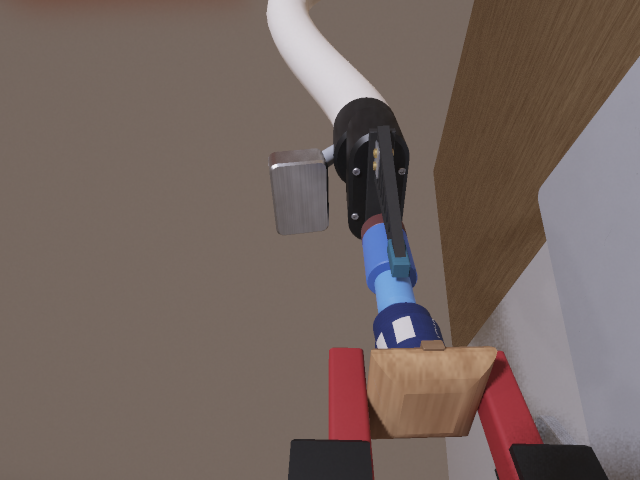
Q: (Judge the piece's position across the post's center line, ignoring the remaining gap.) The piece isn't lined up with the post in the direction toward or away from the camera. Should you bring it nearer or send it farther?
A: Farther
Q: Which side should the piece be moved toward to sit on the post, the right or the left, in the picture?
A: left
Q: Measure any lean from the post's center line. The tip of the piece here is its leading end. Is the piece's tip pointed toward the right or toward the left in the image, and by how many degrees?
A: Toward the left, 5°
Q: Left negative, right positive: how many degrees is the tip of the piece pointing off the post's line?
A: -5°
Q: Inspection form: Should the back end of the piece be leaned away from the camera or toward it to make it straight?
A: The back end should be leaned 4° away from the camera.
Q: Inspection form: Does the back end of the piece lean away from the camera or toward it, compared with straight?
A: The back end leans 4° toward the camera.
